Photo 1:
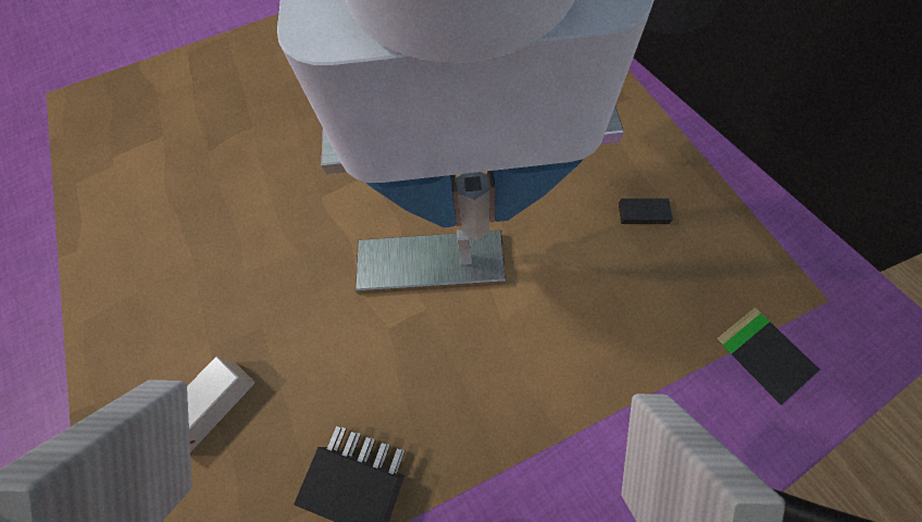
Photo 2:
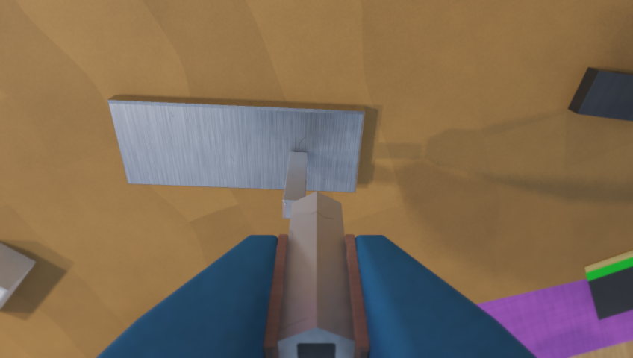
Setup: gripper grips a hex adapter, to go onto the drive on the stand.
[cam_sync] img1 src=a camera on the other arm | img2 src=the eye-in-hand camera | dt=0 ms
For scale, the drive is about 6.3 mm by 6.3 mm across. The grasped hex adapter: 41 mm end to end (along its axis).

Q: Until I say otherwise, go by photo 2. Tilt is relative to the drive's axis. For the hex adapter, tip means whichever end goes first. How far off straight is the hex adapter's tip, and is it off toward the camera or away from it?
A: 2.3°, toward the camera

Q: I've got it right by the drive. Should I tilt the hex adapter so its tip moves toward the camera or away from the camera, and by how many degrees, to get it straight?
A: Tip away from the camera, 2.3°

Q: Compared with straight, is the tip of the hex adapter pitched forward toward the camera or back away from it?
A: The tip is pitched forward toward the camera.

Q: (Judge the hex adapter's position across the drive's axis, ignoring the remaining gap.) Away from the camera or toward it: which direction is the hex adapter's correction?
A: Away from the camera.

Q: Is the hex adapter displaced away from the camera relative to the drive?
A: No

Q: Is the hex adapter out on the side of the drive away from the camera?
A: No

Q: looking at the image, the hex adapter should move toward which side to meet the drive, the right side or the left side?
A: the left side

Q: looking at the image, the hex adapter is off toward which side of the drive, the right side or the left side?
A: the right side

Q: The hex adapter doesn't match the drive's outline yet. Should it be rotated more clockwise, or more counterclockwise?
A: It should be rotated more clockwise.
